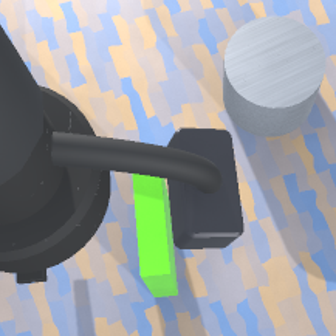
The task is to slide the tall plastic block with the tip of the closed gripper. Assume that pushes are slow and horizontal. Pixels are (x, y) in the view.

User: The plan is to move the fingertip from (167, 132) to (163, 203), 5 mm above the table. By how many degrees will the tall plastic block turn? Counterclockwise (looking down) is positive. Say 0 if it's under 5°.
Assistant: 0
